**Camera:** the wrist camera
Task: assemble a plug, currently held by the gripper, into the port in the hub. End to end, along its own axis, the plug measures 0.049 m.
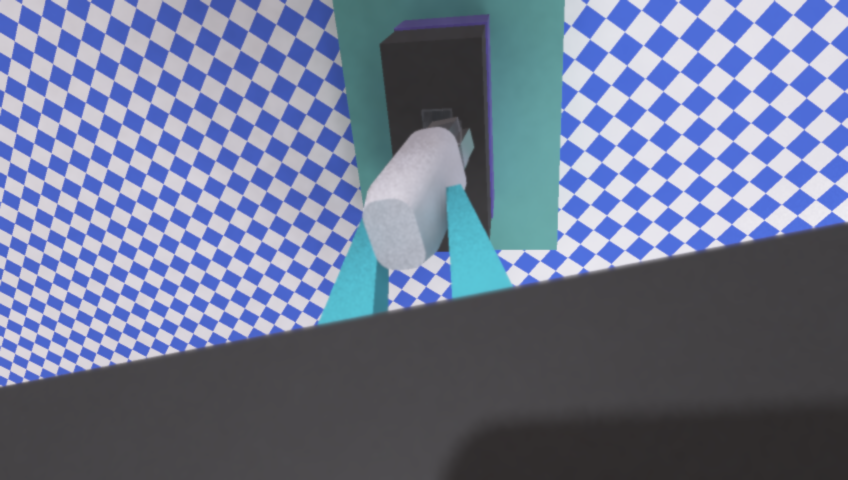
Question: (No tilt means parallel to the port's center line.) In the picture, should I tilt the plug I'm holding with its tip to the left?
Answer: Yes
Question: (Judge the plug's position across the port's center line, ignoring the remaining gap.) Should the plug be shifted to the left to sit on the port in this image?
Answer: Yes
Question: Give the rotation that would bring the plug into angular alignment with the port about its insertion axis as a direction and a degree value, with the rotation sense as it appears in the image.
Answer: clockwise 11 deg
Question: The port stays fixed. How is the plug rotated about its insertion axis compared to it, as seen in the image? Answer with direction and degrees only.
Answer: counterclockwise 11 degrees
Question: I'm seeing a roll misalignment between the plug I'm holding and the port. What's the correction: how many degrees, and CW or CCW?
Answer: 11° CW
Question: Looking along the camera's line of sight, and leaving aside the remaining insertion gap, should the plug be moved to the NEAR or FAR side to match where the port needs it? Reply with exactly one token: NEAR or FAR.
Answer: FAR
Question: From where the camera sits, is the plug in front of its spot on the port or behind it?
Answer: in front
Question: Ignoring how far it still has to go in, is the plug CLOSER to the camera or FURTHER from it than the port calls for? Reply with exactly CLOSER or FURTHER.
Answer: CLOSER
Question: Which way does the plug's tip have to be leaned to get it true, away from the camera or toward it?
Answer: Away
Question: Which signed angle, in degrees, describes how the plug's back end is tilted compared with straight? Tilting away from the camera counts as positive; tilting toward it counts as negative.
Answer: +3°
